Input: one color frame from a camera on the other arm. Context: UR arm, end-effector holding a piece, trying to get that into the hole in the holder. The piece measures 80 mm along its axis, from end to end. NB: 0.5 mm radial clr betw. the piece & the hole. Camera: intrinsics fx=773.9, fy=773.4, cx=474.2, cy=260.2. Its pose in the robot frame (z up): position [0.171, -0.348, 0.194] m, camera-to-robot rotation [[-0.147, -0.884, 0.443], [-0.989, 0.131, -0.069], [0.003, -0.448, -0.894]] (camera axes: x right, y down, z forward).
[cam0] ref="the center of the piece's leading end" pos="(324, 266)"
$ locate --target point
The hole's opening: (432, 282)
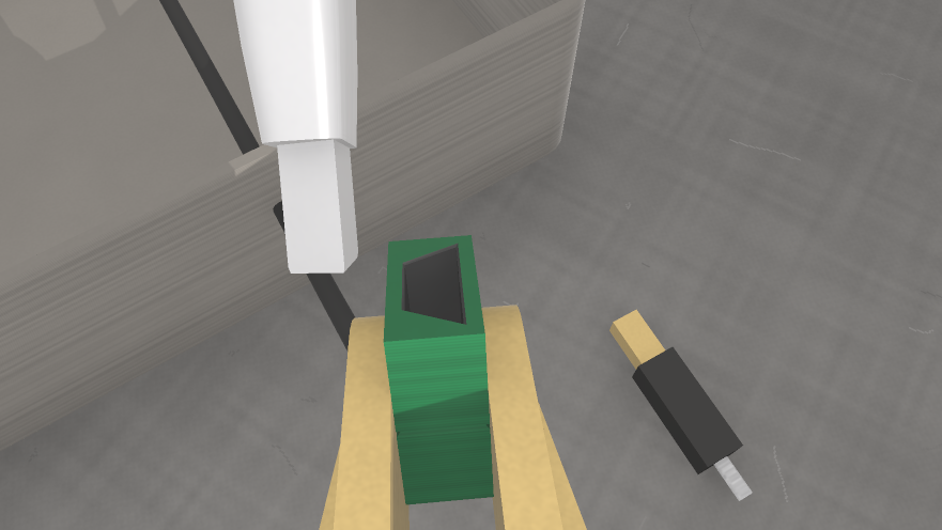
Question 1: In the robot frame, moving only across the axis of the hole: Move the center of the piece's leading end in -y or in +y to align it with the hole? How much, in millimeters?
-y, 10 mm
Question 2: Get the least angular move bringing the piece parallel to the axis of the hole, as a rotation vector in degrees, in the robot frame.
[-2, -25, 0]
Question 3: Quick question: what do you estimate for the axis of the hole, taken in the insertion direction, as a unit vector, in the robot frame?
[-0.54, 0.03, -0.84]
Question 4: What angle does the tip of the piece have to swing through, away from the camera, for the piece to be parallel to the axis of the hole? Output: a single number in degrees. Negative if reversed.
25
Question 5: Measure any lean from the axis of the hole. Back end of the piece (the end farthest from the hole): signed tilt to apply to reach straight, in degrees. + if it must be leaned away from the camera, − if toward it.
-25°
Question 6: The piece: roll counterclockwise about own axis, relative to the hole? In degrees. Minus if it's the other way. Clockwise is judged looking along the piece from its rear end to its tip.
1
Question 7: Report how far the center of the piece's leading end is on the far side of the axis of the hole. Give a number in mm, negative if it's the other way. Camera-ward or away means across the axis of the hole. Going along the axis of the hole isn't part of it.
-10
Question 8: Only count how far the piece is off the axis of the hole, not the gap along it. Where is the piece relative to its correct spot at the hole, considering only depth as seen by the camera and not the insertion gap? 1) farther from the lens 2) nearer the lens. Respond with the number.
2
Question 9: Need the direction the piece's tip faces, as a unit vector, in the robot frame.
[-0.84, 0.06, -0.53]
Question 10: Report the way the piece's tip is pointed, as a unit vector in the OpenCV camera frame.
[0.07, 0.99, 0.10]
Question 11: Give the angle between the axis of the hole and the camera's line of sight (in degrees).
58°
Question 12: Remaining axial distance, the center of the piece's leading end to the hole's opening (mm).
10 mm
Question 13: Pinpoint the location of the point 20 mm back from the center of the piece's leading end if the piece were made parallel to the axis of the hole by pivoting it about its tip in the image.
(288, 56)
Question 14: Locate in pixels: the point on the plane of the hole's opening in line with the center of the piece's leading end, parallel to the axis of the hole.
(339, 348)
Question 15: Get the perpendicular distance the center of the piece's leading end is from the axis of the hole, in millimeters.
15 mm
